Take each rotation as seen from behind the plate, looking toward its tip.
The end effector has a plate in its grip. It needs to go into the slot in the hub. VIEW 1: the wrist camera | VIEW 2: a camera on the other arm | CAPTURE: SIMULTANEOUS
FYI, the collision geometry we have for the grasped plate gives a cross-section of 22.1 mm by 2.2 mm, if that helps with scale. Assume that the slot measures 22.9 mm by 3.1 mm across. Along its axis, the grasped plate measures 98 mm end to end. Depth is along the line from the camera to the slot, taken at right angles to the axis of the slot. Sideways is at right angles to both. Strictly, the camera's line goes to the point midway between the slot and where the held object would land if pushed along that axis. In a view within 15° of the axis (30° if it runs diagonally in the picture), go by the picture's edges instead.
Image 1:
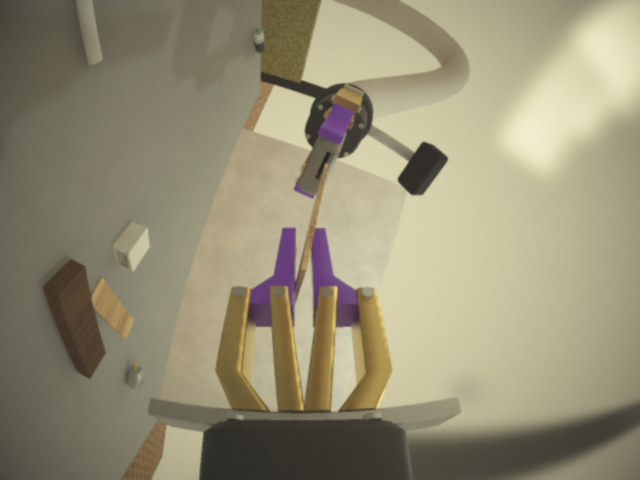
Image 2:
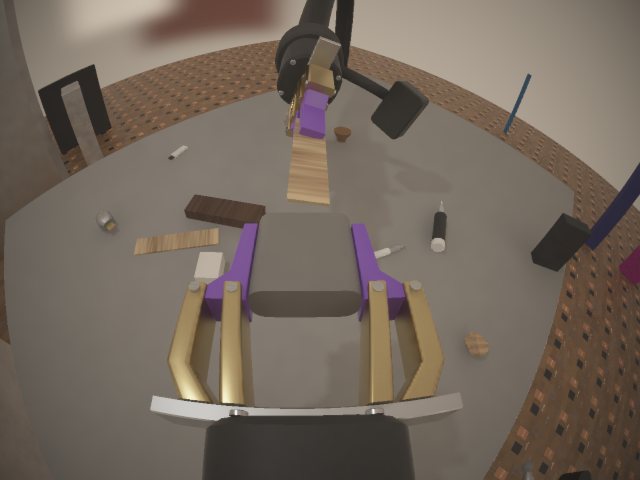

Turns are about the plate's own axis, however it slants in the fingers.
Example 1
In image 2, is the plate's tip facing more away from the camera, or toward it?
toward

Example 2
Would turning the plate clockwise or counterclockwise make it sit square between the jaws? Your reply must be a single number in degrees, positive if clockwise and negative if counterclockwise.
-12

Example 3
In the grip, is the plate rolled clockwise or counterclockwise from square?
clockwise
